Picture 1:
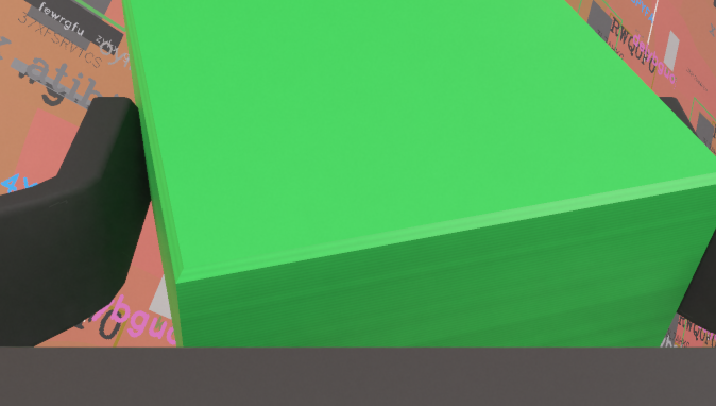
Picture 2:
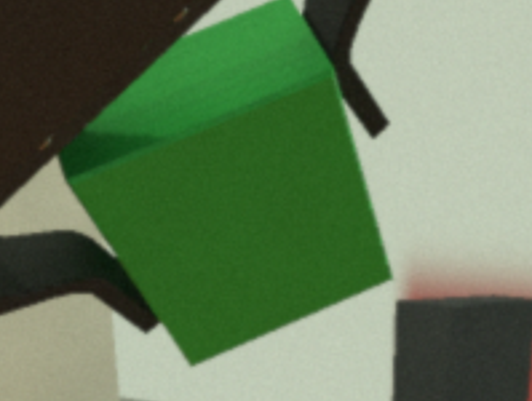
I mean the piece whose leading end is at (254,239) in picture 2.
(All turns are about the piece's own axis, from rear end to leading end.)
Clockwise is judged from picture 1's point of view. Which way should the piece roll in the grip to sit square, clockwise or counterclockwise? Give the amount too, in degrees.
Clockwise, 17°

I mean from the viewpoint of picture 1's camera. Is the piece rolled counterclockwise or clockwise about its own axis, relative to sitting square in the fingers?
Counterclockwise

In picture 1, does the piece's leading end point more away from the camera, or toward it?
Away

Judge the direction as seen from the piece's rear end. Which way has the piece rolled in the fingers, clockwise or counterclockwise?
Counterclockwise

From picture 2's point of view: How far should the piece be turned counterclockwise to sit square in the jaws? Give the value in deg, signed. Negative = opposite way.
17
